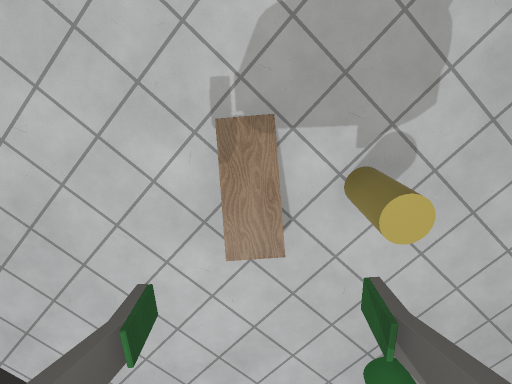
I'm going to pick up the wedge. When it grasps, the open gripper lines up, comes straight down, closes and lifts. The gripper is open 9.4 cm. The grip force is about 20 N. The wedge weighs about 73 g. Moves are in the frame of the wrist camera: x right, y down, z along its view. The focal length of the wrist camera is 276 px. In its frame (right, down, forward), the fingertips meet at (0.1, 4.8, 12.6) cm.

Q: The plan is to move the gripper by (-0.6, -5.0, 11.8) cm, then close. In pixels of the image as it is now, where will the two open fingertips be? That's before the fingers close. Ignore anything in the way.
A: (197, 191) and (303, 187)

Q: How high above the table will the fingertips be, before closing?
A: 0.8 cm

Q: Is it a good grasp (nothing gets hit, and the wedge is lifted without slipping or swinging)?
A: Yes.

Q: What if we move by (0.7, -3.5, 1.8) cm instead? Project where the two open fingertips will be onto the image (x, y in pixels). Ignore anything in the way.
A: (182, 219) and (361, 213)

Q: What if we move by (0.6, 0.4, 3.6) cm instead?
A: (189, 282) and (349, 277)

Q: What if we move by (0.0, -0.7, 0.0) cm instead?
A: (155, 284) and (361, 278)

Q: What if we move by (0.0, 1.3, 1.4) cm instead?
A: (165, 314) and (351, 309)

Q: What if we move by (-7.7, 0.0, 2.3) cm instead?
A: (28, 283) and (201, 277)

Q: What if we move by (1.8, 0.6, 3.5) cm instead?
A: (208, 286) and (370, 282)

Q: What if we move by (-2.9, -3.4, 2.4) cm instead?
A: (119, 219) and (290, 213)
